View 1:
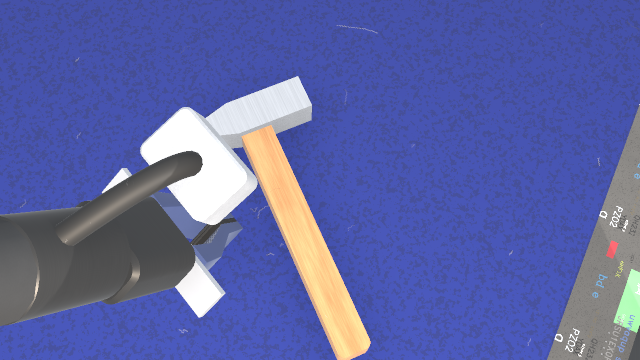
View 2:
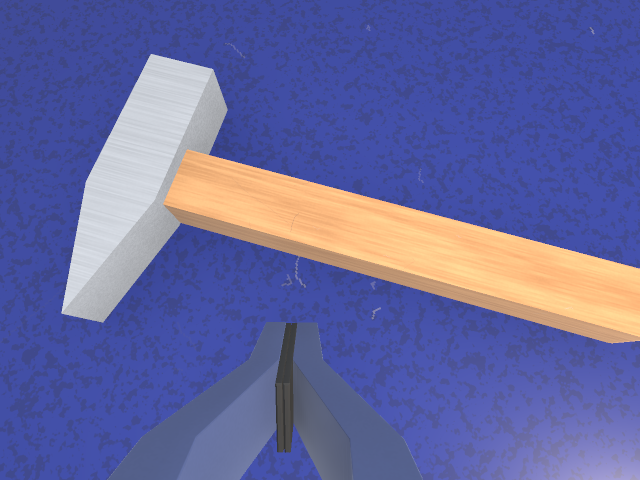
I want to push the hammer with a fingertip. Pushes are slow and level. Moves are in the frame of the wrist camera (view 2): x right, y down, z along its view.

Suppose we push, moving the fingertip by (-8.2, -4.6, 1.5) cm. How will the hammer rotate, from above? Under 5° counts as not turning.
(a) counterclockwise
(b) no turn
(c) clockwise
c

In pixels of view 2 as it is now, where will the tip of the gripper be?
(81, 222)

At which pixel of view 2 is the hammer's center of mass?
(177, 175)

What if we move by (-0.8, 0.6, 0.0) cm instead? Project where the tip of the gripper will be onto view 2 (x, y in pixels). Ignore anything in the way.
(269, 368)

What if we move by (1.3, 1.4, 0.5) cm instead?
(328, 384)
